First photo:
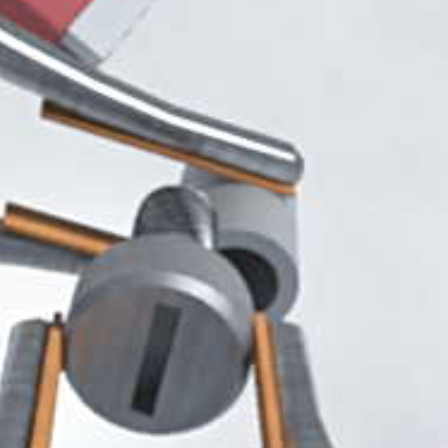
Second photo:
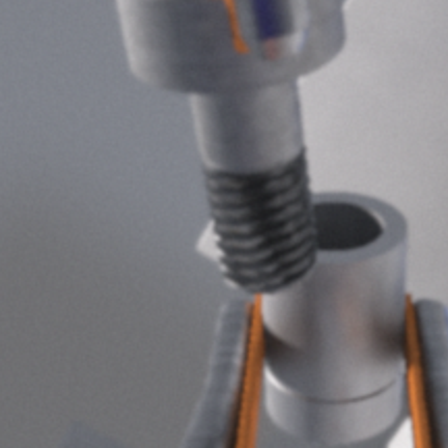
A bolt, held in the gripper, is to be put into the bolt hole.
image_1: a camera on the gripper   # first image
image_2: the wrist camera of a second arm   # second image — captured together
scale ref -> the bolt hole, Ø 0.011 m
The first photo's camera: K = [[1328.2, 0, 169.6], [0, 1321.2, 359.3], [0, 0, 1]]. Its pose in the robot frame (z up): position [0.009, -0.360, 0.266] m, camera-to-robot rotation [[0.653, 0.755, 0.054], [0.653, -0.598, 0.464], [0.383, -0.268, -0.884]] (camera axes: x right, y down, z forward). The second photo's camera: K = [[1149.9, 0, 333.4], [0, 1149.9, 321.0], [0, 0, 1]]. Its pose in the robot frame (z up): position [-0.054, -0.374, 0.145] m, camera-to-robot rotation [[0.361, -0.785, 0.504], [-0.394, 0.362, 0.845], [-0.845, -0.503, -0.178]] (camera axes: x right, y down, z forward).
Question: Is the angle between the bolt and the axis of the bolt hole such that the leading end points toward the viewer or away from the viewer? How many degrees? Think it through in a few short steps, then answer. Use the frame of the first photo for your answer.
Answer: Leading end at (176, 220)
30 mm back along its center line: (156, 350)
If it were straight, that would be at (160, 375)
The difference has a component of 23.4 px toward the viewer
At about 7.97 px/mm, that's 23.4 / 7.97 = 2.9 mm
Its tail end leans asin(2.9 / 30) = 6° that way, so its leading end points away from the viewer
Answer: away, 6°
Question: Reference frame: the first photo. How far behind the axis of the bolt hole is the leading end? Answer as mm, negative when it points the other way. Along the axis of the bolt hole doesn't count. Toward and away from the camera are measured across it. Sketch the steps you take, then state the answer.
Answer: The first photo: leading end at (176, 220), bolt hole at (234, 284)
The second photo: leading end at (270, 268), bolt hole at (333, 225)
Let g be the gap along the axis, d the offset away from the first photo's camera, and s the offset to the right in the first photo
s ≈ -7.4 mm
In the first photo it looks -7.4 mm out along the axis: 0.56 g + 0.83 d + 0.03 s = -7.4
In the second photo it looks -4.2 mm out along the axis: 0.88 g + 0.15 d + 0.46 s = -4.2
Solving: g = 0.6 mm, d = -9.1 mm
Answer: -9.1
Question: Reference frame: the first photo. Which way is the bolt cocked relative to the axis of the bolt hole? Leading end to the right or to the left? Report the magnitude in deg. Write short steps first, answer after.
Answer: Leading end at (176, 220)
30 mm back along its center line: (156, 350)
If it were straight, that would be at (160, 375)
The difference has a component of 5.5 px to the left
At about 10.07 px/mm, that's 5.5 / 10.07 = 0.5 mm
Its tail end leans asin(0.5 / 30) = 1° that way, so its leading end points to the right
Answer: right, 1°
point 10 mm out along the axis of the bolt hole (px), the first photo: (232, 332)
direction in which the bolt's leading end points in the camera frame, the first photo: [0.07, -0.52, 0.85]
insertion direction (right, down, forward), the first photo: [0.06, -0.60, 0.80]
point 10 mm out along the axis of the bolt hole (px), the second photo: (333, 139)
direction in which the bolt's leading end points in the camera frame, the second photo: [0.09, 0.80, 0.59]
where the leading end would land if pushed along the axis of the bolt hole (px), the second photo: (270, 273)
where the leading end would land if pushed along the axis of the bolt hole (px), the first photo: (176, 217)
